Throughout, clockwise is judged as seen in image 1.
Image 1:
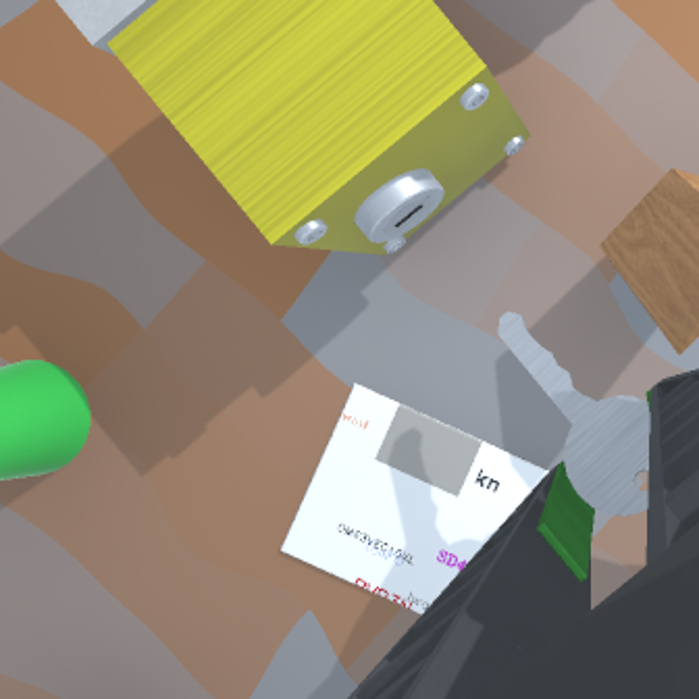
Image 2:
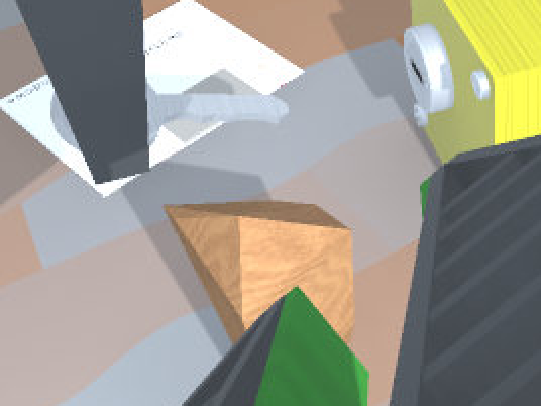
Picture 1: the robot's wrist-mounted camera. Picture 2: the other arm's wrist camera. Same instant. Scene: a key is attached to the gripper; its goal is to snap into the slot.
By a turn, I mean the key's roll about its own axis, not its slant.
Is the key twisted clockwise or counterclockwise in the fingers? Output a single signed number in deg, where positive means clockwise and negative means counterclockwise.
10.9
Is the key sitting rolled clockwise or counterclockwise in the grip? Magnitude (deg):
Clockwise, 10.9 degrees
